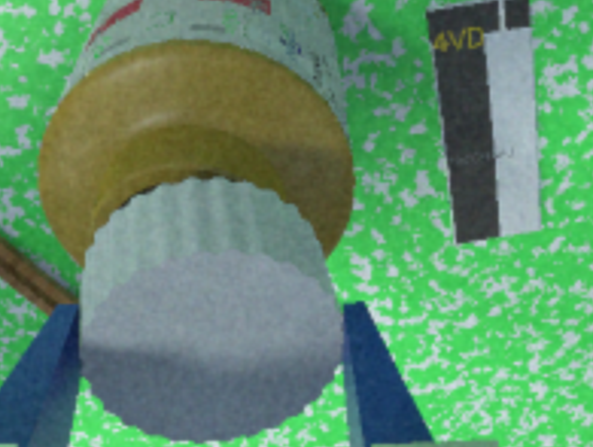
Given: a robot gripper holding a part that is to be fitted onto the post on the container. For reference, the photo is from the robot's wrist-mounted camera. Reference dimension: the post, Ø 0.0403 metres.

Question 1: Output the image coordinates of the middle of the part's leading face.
(203, 280)

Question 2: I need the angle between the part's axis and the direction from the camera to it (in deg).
40°

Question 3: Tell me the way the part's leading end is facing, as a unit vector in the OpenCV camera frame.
[-0.18, -0.59, 0.79]

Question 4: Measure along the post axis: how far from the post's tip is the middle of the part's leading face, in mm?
10.7 mm

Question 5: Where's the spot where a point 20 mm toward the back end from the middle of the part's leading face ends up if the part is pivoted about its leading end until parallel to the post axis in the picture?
(196, 355)

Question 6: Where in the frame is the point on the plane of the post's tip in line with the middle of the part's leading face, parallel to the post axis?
(207, 245)

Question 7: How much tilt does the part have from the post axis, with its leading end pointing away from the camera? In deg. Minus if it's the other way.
+1

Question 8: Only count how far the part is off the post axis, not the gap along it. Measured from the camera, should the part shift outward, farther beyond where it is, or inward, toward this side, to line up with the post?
Outward

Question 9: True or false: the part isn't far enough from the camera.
True

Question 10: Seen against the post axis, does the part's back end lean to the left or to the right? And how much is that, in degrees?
Right, 8°
